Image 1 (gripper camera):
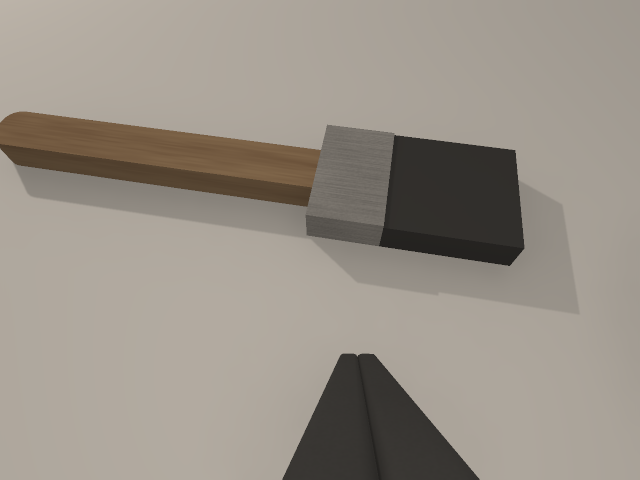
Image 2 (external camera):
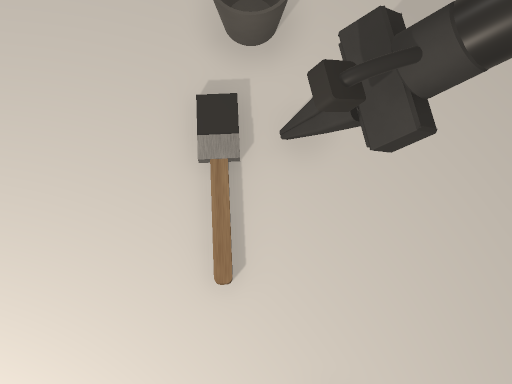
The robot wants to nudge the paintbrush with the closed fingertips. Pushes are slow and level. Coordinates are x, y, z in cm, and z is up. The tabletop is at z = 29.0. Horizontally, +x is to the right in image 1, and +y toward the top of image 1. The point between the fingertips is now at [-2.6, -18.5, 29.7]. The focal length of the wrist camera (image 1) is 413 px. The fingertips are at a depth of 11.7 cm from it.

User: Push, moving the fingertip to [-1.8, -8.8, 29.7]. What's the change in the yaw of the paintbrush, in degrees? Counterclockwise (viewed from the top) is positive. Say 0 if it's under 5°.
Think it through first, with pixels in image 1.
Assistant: The push goes from [356, 367] to [365, 125].
In image 1, it goes mostly up.
The center of mass is at [296, 175].
The push's line passes right of the center of mass.
Pushing up, right of the center of mass, turns it counterclockwise.
Answer: 26
